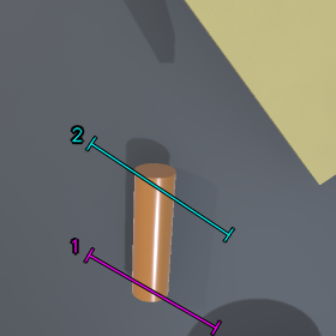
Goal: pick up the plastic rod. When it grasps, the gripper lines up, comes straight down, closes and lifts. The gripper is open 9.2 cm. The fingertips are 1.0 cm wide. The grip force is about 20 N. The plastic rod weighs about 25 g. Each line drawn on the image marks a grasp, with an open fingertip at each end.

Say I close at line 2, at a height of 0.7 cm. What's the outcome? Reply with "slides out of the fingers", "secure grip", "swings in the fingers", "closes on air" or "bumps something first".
secure grip
